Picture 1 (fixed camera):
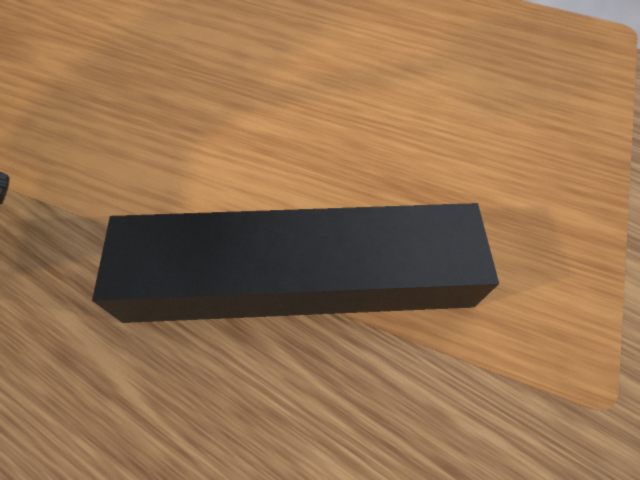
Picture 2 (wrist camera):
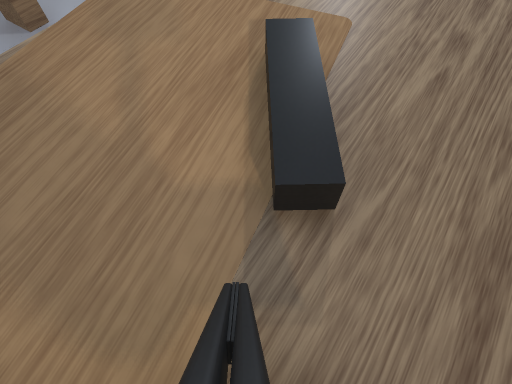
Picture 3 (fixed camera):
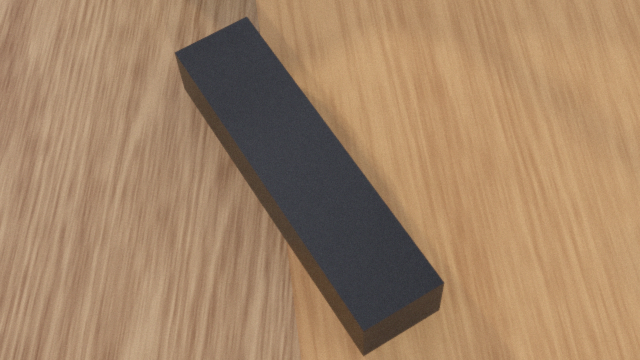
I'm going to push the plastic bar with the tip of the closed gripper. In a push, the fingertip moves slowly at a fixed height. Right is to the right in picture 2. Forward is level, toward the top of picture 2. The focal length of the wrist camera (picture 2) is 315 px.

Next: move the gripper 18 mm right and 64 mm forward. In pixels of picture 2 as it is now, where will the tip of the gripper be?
(273, 171)

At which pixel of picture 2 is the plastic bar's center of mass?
(295, 101)

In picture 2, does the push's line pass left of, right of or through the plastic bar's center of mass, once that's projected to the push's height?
Through it

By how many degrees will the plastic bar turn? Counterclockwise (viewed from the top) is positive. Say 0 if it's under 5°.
0

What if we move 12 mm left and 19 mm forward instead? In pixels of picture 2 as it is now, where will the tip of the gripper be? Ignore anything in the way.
(213, 251)
